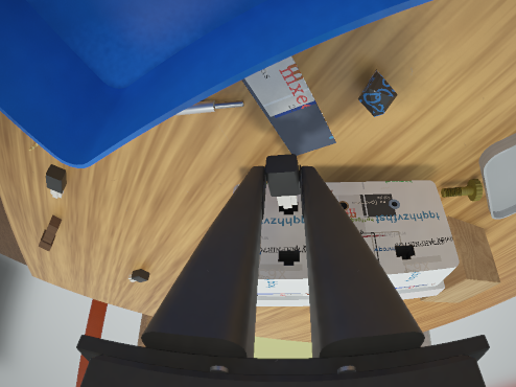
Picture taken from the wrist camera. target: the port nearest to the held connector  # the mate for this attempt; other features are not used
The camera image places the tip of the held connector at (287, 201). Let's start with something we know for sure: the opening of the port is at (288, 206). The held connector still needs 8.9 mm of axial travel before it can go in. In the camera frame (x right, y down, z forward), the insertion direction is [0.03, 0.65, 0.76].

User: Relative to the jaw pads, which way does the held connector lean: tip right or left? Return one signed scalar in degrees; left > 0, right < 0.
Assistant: -6
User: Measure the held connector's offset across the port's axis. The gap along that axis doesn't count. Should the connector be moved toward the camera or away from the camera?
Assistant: away from the camera
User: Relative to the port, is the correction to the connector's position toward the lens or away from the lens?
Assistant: Away from the lens
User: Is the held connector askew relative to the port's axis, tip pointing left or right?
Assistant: right
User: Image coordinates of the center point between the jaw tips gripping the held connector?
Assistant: (283, 170)
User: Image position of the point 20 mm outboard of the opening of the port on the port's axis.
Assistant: (288, 188)
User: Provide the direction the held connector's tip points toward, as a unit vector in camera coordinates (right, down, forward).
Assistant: [0.11, 0.62, 0.77]
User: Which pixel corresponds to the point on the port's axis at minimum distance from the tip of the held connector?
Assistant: (288, 199)
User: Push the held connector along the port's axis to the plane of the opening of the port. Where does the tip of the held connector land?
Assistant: (288, 208)
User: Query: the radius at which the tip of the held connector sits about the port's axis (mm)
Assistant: 1.6 mm
